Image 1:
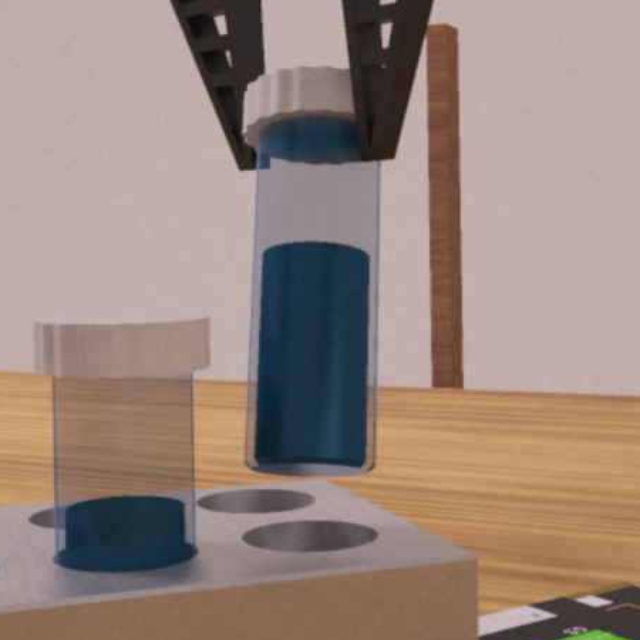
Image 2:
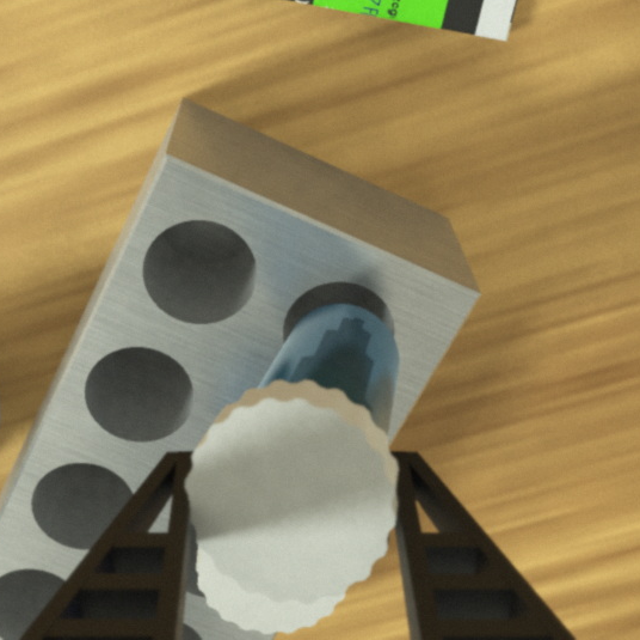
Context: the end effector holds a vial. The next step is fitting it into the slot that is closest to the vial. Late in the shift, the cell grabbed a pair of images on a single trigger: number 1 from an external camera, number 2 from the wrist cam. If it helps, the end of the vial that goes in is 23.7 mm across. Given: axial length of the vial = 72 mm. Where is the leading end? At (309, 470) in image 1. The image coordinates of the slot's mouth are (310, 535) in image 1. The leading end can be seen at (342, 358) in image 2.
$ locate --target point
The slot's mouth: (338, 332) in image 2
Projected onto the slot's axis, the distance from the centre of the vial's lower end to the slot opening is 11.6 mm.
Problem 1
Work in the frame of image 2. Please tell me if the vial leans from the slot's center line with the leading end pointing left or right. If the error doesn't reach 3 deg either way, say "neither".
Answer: right

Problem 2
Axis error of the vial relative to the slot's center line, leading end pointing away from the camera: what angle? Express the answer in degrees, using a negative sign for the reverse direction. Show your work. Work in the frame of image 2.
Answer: Leading end at (342, 358)
50 mm back along its center line: (309, 445)
If it were straight, that would be at (362, 515)
The difference has a component of 67.4 px towards the camera
At about 5.27 px/mm, that's 67.4 / 5.27 = 12.8 mm
Its back end leans asin(12.8 / 50) = 15° that way, so its leading end points away from the camera
Answer: 15
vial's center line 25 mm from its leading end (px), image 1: (313, 333)
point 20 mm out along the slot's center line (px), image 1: (308, 423)
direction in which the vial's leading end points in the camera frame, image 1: [-0.03, 0.96, -0.27]
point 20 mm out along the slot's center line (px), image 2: (344, 380)
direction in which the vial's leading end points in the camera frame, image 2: [0.17, -0.10, 0.98]
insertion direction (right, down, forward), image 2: [0.00, -0.34, 0.94]
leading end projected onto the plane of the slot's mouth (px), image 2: (338, 332)
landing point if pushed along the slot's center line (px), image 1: (310, 535)

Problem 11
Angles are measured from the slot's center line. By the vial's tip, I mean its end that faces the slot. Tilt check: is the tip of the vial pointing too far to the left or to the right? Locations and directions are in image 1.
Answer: left

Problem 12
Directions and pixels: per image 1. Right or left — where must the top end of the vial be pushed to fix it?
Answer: It must be pushed to the left.
